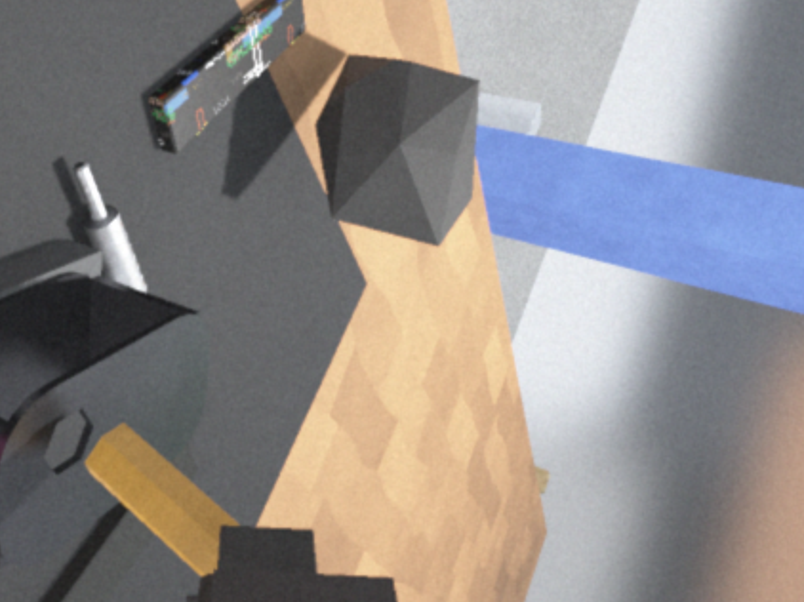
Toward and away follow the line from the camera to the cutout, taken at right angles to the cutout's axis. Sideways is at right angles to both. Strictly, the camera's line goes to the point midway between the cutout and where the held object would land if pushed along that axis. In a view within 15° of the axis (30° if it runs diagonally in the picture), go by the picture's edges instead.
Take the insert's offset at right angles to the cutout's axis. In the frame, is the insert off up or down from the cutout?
up
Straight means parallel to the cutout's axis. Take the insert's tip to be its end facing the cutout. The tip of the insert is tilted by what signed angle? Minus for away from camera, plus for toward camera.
+11°
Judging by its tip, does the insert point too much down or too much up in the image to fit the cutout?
up
